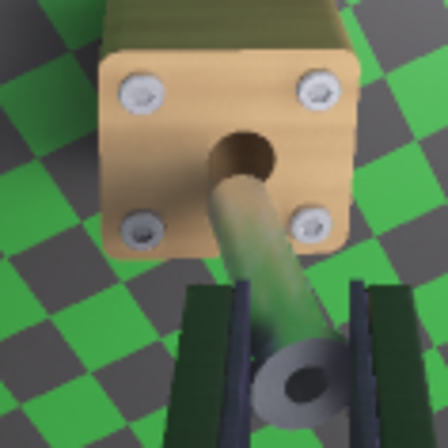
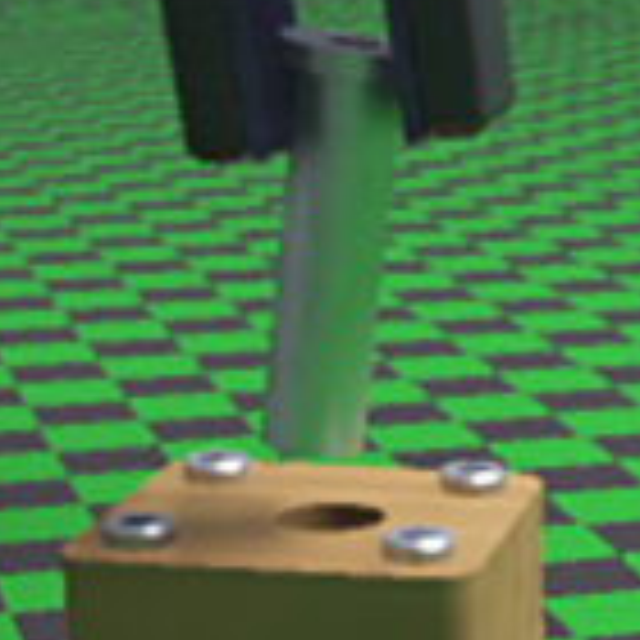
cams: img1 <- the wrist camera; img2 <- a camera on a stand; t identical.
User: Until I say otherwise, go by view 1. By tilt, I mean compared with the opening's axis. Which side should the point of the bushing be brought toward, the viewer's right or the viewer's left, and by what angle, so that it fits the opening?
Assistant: The viewer's right, 8.2°
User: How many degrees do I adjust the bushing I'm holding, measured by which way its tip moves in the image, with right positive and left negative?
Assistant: 8.2°
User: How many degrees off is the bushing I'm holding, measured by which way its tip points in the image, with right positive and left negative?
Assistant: -8.2°
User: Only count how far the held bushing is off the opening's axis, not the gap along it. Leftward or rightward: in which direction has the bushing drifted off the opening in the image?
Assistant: Leftward
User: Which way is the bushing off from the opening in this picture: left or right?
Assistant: left
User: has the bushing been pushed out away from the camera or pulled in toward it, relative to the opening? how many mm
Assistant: pushed out away from the camera, 2 mm
